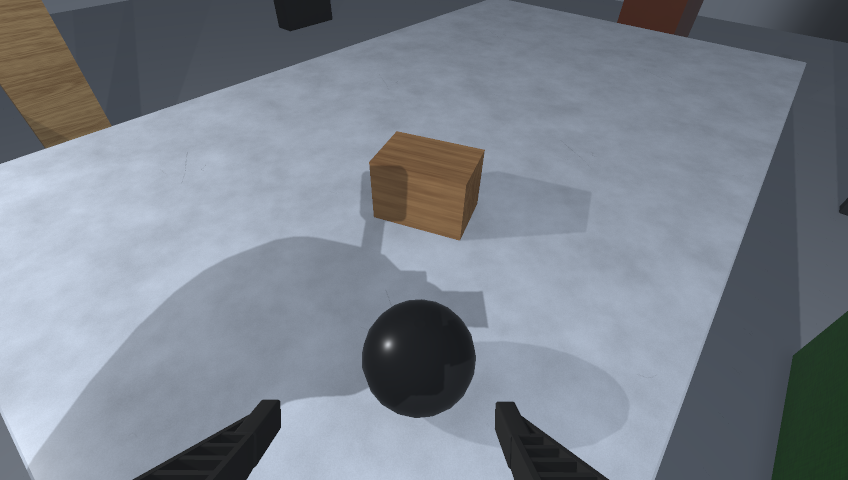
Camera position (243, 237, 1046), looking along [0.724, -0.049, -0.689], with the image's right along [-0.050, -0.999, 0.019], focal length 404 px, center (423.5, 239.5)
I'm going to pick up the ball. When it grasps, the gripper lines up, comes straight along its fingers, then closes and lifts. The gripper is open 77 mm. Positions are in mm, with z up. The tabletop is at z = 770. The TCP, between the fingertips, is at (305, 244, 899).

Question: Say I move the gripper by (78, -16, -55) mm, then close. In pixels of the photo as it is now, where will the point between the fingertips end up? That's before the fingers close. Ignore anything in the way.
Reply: (421, 322)

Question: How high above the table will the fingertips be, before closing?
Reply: 74 mm

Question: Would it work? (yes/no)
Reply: no
